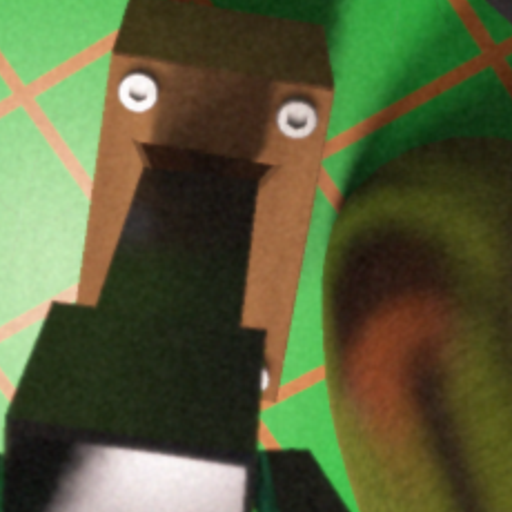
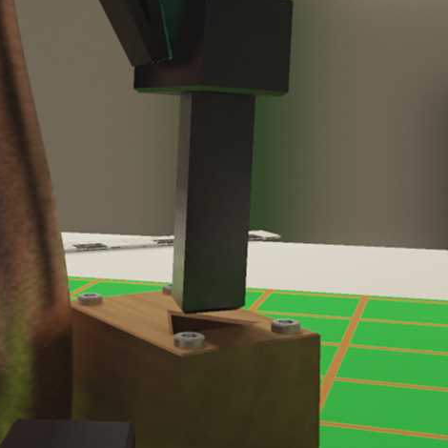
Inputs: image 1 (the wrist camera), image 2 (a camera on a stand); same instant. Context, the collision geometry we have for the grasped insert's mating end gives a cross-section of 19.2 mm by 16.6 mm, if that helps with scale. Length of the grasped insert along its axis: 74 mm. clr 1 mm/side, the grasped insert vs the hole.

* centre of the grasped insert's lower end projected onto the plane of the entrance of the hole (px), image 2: (199, 321)
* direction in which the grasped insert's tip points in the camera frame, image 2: [-0.04, 1.00, 0.06]
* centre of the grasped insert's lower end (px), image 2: (199, 308)
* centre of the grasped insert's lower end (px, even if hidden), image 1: (199, 201)
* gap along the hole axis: 3.2 mm
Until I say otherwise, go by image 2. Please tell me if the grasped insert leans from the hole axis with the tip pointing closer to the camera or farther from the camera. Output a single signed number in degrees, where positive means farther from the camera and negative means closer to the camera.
-3
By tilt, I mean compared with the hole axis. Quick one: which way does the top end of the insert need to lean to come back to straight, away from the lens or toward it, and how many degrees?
Toward the lens, 3°
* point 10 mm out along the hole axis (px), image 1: (198, 221)
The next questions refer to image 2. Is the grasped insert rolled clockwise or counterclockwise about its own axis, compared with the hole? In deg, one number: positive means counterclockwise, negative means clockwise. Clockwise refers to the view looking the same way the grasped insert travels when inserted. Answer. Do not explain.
6
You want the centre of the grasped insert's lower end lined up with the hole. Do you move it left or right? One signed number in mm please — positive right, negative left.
0.1
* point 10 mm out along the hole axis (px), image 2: (199, 281)
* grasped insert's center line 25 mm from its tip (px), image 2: (203, 205)
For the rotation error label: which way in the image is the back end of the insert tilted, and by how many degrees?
Right, 3°
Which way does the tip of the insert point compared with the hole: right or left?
Left
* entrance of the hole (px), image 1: (200, 191)
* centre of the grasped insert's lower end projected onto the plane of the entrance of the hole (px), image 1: (200, 191)
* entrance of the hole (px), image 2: (199, 322)
